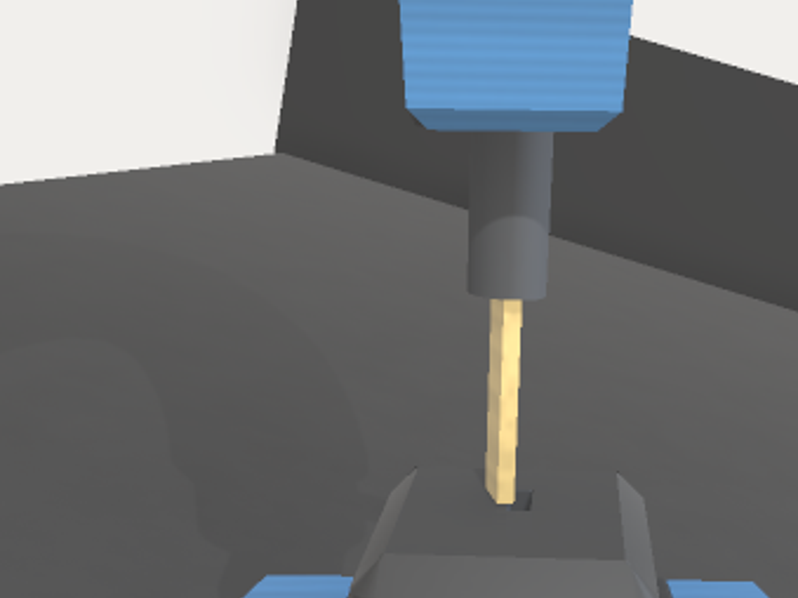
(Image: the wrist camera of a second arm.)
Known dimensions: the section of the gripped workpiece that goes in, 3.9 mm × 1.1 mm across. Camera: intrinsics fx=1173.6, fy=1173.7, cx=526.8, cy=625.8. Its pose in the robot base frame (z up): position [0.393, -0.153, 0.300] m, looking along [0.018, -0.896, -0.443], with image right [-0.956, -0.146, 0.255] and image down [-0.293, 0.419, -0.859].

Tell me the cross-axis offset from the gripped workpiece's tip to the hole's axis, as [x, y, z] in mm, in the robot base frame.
[-1.4, -0.1, 0.3]

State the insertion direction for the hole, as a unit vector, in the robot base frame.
[-0.24, 0.00, -0.97]

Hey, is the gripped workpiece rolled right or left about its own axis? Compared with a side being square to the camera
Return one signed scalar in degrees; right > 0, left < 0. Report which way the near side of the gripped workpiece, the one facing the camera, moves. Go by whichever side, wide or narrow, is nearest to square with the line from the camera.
13

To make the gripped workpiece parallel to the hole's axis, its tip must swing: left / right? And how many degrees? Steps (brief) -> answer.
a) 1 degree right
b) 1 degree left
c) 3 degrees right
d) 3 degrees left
Tip at [499, 495]
20 mm back along its center line: [510, 184]
If it were straight, that would be at [501, 185]
The difference has a component of 8.7 px right
At about 16.26 px/mm, that's 8.7 / 16.26 = 0.5 mm
Its rear end leans asin(0.5 / 20) = 1° that way, so its tip points left
Final answer: a

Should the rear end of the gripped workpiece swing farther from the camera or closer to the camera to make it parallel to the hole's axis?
Closer

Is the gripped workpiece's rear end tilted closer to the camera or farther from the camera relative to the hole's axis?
Farther

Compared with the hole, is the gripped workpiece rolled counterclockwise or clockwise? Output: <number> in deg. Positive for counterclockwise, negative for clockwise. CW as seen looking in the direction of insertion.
15

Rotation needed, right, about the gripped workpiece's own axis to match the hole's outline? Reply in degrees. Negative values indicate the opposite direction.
-15

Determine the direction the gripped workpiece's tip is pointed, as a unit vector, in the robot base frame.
[-0.22, 0.04, -0.97]
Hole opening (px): [519, 499]
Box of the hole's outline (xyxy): [507, 489, 531, 510]
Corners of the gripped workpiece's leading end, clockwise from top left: [485, 488], [501, 487], [513, 504], [497, 504]
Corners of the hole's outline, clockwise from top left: [510, 489], [531, 490], [529, 510], [507, 510]
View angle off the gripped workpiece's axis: 73 degrees
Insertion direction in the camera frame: [-0.02, 0.90, 0.43]
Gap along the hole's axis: 0.2 mm
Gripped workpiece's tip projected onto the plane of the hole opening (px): [499, 499]
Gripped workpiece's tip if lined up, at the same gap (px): [519, 496]
